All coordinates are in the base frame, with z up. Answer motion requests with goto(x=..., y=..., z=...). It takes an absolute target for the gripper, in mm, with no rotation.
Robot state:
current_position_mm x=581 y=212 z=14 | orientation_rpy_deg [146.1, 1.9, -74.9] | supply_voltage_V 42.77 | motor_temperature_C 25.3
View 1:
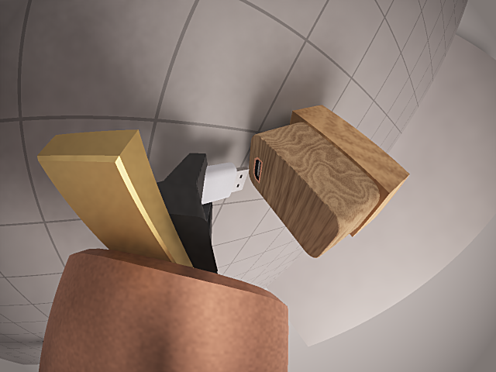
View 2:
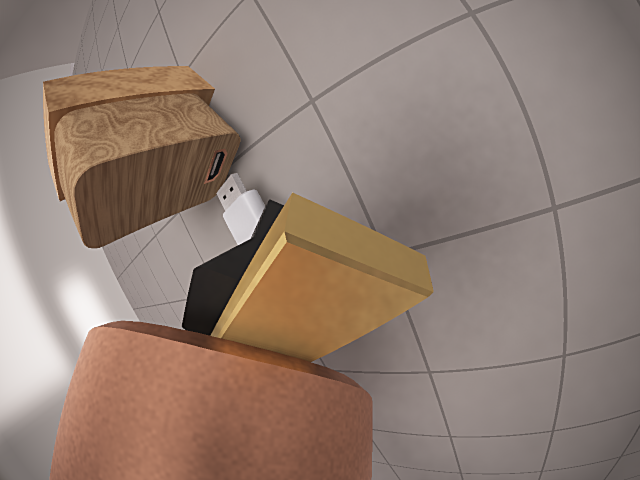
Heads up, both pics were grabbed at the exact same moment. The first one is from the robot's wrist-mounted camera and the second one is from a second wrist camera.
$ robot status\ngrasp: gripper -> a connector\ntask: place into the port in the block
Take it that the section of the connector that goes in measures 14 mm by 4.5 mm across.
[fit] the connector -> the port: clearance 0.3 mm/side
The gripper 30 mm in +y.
goto(x=581, y=242, z=14)
